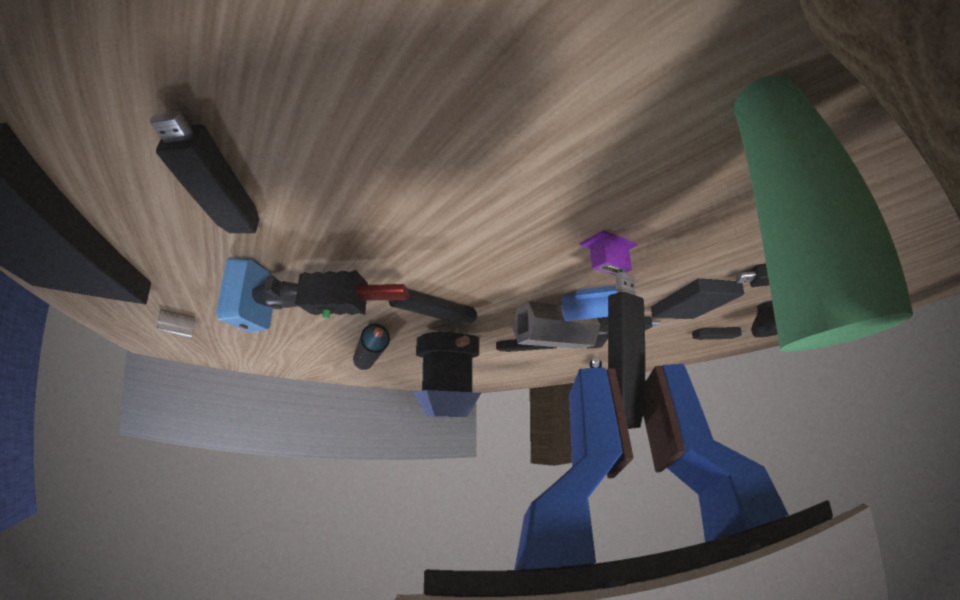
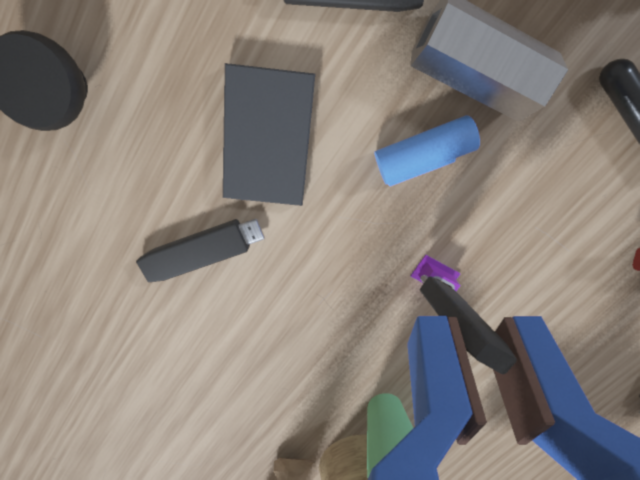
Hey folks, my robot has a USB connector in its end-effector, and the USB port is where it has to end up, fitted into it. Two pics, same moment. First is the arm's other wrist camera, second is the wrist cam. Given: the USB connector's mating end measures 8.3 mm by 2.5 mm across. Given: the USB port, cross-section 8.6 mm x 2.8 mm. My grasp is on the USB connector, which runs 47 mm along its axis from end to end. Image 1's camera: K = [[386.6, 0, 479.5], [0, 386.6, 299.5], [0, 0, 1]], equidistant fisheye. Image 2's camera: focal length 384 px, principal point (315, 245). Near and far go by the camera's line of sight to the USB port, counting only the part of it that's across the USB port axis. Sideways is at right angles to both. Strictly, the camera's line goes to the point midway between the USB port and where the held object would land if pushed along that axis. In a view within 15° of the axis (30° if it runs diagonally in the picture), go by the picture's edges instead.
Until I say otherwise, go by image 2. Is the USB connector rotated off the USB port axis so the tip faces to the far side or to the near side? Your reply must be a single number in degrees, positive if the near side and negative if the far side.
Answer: -1.3

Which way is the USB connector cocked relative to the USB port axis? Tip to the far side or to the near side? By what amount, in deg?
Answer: Far side, 1.3°

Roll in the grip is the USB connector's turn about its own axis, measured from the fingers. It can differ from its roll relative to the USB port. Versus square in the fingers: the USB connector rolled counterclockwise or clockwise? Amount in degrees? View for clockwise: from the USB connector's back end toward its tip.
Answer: Clockwise, 31.5°

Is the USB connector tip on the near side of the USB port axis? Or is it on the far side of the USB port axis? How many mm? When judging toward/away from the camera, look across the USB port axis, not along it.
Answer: Near side, 4 mm

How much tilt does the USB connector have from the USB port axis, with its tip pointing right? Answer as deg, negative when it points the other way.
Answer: -4.9

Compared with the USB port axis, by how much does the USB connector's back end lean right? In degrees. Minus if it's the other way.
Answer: 4.9
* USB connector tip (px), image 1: (625, 275)
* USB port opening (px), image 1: (612, 269)
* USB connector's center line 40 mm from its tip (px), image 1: (626, 404)
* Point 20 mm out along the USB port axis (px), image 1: (619, 332)
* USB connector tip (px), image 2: (430, 281)
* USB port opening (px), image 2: (442, 285)
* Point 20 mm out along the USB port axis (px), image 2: (461, 315)
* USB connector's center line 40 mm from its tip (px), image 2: (482, 343)
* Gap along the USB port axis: 1 mm
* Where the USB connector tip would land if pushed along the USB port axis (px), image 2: (429, 280)
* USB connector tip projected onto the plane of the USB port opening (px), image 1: (624, 271)
